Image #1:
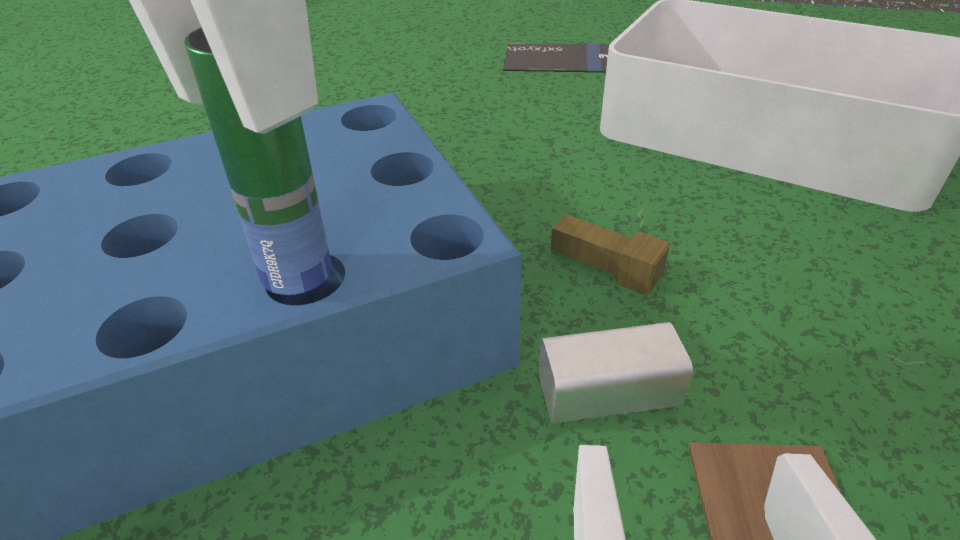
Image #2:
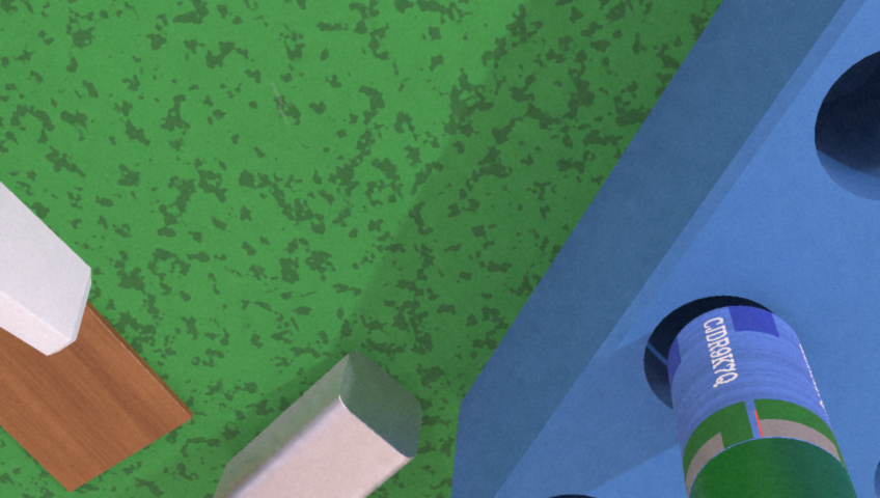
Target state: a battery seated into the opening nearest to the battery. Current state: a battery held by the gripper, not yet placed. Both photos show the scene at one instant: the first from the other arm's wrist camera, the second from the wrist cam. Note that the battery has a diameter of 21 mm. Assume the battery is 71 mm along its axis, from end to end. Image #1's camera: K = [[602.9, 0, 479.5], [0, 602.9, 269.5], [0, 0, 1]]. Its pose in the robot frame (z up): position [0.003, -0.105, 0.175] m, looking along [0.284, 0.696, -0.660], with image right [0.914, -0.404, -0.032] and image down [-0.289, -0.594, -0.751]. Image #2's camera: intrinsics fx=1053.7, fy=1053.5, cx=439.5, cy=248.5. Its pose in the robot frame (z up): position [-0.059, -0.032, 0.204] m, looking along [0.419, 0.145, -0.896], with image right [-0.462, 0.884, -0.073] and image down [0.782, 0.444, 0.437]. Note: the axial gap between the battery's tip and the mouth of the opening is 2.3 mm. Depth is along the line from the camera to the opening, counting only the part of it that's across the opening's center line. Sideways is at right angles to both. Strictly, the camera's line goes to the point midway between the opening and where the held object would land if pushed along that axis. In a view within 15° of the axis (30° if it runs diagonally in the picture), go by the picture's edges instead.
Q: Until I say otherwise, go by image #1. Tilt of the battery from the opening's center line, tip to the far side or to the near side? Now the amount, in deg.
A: 1 deg to the far side
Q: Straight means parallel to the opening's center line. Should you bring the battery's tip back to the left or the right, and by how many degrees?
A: The right, 2°
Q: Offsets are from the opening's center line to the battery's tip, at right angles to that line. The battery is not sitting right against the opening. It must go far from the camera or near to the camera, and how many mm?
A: Near to the camera, by 1 mm.
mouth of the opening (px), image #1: (305, 277)
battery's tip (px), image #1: (296, 271)
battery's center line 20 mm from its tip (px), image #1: (282, 217)
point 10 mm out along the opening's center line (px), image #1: (297, 252)
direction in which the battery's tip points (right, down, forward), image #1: [-0.01, 0.75, 0.66]
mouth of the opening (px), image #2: (717, 359)
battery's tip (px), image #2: (734, 361)
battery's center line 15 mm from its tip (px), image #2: (748, 417)
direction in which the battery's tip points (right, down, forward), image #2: [0.10, -0.45, 0.88]
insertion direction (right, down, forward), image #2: [0.07, -0.44, 0.90]
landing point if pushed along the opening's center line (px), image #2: (731, 354)
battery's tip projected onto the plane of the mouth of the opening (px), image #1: (297, 277)
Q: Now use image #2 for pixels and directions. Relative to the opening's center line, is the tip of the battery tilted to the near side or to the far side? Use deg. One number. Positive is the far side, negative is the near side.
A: 0
